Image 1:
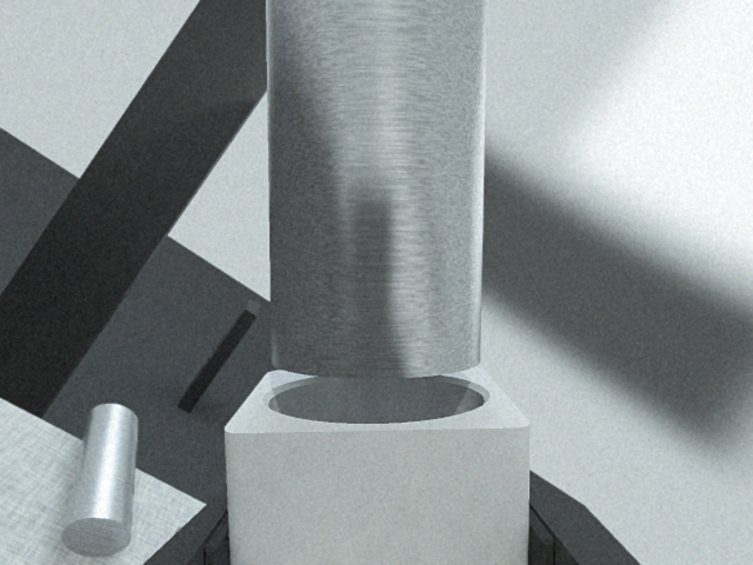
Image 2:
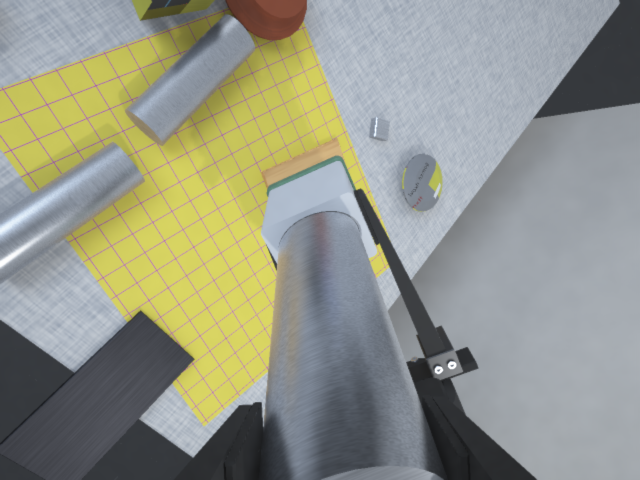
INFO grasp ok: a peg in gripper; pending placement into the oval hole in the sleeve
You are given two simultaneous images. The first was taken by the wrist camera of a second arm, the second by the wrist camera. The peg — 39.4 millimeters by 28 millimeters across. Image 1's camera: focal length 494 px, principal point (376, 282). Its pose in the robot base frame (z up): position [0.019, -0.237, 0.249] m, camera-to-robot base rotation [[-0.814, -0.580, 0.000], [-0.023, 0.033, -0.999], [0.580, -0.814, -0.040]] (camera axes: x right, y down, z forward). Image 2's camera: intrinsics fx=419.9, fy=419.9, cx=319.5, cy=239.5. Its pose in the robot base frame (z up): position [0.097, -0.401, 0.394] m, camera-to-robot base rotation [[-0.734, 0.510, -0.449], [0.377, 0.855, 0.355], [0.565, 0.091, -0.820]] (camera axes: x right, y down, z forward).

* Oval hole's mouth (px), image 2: (319, 242)
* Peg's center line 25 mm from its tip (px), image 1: (376, 226)
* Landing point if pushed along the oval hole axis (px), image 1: (376, 389)
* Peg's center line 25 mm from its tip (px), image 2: (321, 268)
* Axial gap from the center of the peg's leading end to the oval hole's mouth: 0.0058 m
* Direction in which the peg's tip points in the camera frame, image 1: [0.00, 1.00, 0.07]
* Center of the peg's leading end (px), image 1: (376, 359)
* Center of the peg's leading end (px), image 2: (318, 243)
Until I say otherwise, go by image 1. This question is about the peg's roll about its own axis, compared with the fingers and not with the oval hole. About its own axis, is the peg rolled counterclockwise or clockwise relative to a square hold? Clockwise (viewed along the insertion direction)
Counterclockwise
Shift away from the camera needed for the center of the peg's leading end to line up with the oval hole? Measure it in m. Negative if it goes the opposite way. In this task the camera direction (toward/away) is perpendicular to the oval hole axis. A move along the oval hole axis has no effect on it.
-0.0027
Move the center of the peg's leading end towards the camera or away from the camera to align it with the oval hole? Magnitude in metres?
0.0027 m towards
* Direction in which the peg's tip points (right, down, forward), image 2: [-0.05, -0.40, 0.91]
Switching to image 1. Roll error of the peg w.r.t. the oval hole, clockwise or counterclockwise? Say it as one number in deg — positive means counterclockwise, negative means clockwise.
3
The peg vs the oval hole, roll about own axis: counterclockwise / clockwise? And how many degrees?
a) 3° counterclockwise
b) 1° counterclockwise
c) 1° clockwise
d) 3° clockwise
a
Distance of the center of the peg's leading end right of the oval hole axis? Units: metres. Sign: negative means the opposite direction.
0.0001
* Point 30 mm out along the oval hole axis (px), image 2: (323, 273)
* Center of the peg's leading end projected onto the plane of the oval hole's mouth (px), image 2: (317, 238)
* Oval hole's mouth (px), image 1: (376, 393)
